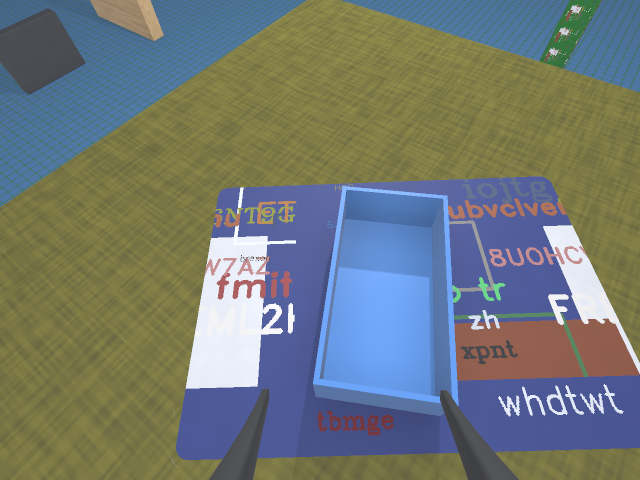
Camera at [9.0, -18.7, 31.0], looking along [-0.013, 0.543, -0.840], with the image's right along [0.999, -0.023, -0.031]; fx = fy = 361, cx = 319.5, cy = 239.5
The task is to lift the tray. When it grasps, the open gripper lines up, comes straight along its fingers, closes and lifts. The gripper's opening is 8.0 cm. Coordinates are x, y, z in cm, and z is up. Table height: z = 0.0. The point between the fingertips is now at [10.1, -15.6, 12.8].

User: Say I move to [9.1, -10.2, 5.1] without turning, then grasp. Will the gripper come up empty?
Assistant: Yes
